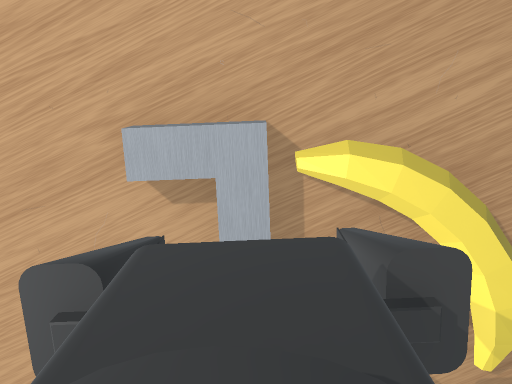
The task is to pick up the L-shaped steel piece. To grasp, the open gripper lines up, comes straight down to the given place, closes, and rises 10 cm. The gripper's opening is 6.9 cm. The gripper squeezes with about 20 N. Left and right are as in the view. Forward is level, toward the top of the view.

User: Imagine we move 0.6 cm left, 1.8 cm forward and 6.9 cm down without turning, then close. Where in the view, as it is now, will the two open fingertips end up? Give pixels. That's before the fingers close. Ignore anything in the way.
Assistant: (179, 168) and (305, 162)

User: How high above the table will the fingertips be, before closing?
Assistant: 0.8 cm

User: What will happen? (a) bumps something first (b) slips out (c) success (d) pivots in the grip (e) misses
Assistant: a
